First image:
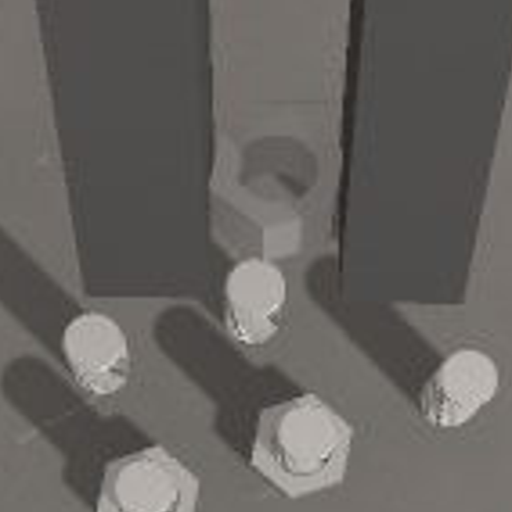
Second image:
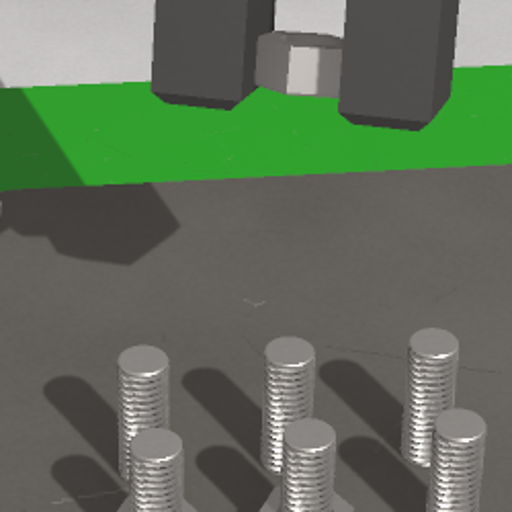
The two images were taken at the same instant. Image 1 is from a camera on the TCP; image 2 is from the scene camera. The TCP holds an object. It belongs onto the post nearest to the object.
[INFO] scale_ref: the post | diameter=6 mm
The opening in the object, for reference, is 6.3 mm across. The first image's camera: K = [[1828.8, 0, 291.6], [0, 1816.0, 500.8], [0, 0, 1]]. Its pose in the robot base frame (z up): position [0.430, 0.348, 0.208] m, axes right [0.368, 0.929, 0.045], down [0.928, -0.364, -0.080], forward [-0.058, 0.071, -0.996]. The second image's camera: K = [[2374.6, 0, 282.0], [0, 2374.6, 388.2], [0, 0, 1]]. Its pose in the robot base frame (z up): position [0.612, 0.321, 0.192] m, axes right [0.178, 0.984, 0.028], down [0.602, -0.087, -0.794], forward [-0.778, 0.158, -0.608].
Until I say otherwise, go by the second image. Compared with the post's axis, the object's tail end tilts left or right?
Right
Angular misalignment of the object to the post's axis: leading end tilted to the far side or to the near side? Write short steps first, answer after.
If it were straight, the object would be seen about 60° from end-on
It's seen about 80° from end-on
Its tail end leans 80 - 60 = 20° to the far side, so its leading end points to the near side
Answer: Near side
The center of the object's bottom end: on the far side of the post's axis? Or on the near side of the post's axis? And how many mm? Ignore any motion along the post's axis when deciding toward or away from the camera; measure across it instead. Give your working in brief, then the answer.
Leading end at (304, 88), post at (289, 350)
Gap along the axis ≈ 34.7 mm
Pushed straight on, it lands at (294, 353)
Its miss has a component of 2.9 px to the near side
Scale that way ≈ 5.22 px/mm
Offset = 2.9 / 5.22 = 0.6 mm
Answer: 0.6 mm to the near side
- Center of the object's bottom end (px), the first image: (275, 206)
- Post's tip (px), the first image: (255, 286)
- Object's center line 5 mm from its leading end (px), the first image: (277, 169)
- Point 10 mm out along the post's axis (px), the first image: (258, 265)
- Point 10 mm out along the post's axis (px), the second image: (292, 278)
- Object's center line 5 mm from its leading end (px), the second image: (309, 41)
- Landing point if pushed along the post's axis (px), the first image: (262, 291)
